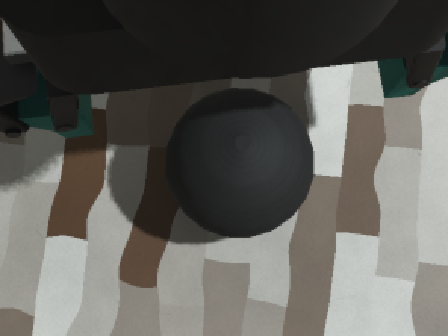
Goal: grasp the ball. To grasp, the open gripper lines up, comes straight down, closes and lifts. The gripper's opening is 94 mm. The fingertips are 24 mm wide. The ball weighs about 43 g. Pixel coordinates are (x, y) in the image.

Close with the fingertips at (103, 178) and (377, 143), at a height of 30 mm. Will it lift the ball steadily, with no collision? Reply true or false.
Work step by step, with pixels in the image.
Way in: clear.
The fingers overlap it by 21 mm from their tips.
Width at the pads: 50 mm
Once gripped, the pads press on it about 10° from head-on.
Weight: about 43 g
Center of mass: (239, 163), 1 mm horizontally from the middle of where it's gripped
The pads can hold that.
Answer: true
